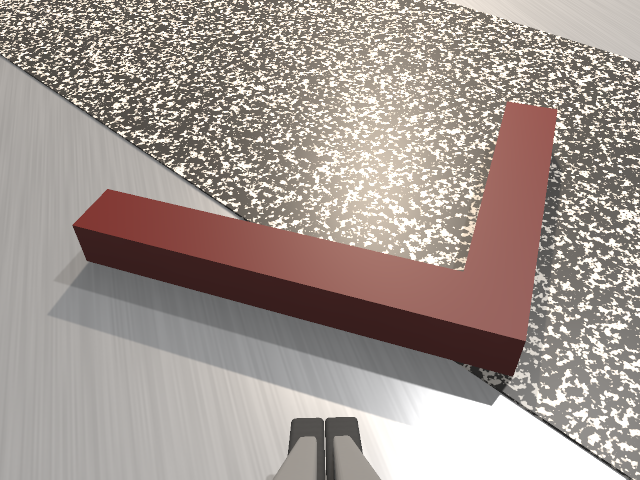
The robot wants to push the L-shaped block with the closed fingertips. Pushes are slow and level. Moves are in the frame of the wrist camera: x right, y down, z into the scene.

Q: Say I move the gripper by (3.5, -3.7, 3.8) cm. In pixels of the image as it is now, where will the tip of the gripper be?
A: (436, 279)

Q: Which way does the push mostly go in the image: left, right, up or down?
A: up

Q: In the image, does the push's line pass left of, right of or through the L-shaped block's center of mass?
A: Right of it

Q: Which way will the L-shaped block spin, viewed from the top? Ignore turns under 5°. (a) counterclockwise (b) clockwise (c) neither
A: a
